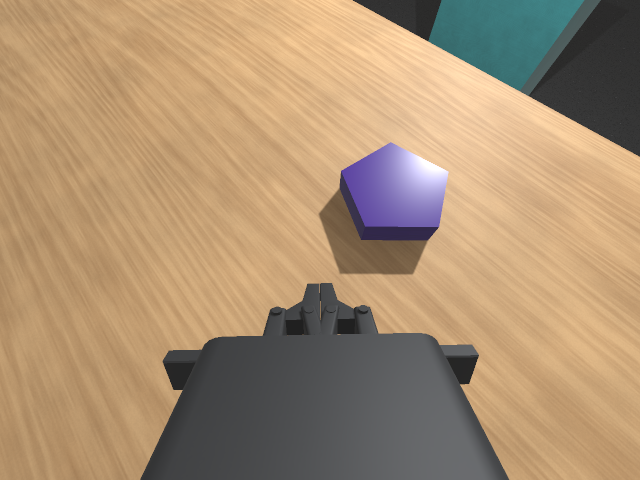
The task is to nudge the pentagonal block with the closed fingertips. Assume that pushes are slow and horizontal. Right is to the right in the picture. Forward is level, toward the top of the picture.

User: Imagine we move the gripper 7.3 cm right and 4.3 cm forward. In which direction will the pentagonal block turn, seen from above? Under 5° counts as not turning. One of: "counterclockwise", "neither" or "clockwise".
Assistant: counterclockwise

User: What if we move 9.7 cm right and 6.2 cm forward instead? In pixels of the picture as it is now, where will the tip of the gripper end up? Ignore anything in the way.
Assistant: [467, 197]

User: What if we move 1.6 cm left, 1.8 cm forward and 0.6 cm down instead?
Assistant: [294, 263]
